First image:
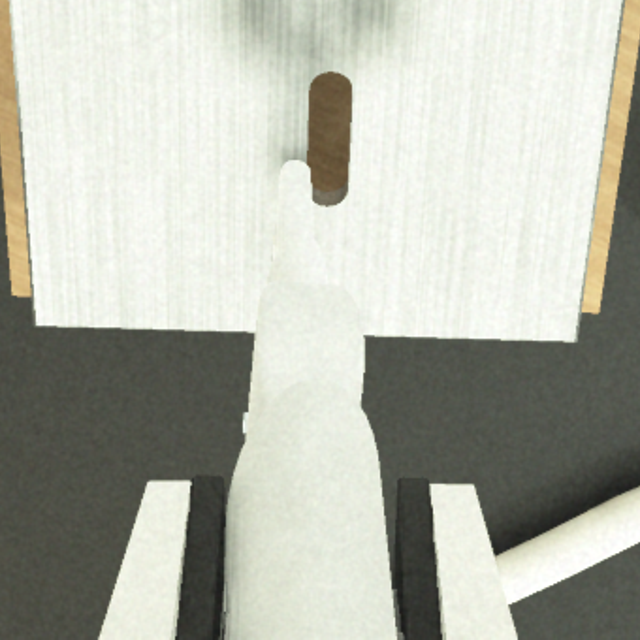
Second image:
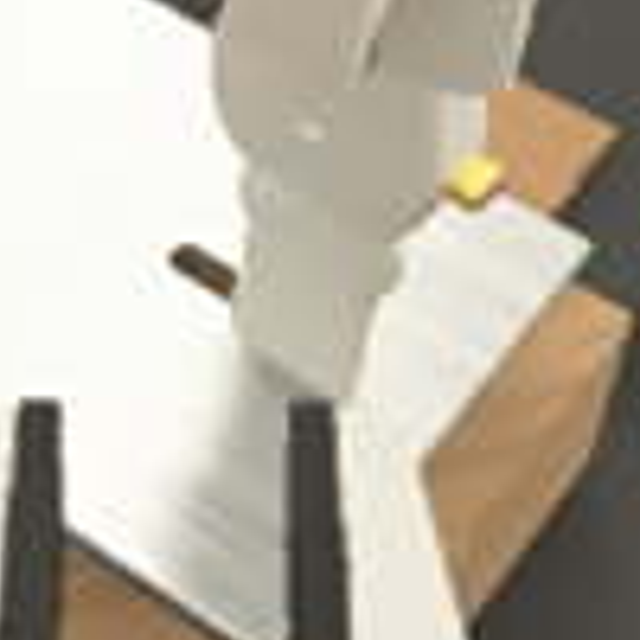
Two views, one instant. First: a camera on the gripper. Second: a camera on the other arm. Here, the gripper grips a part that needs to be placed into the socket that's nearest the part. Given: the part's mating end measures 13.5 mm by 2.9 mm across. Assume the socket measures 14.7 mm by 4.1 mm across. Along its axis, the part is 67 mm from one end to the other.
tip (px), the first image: [290, 216]
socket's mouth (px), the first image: [329, 140]
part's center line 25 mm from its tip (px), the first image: [296, 377]
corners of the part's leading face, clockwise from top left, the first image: [281, 160], [310, 161], [298, 270], [271, 269]
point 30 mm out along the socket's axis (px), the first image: [329, 330]
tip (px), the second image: [292, 357]
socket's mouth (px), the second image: [236, 288]
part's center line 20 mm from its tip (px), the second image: [322, 201]
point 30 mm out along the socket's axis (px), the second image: [268, 54]
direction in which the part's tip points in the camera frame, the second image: [-0.08, 0.76, 0.64]
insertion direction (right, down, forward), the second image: [-0.06, 0.74, 0.67]
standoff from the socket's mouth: 0.2 mm
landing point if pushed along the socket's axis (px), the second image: [292, 359]
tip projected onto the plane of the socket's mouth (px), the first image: [290, 215]
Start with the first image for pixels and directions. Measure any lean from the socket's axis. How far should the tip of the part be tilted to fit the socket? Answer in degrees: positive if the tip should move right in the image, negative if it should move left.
+2°
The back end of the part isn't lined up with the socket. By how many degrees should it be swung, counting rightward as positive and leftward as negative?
-2°
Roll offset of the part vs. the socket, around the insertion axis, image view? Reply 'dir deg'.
cw 4
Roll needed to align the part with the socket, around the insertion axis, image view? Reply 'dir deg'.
ccw 4
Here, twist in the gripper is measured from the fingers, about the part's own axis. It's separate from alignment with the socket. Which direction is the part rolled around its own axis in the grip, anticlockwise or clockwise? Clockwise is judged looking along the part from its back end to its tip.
clockwise
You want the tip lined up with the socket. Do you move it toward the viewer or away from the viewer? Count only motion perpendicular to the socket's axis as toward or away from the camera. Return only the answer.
toward
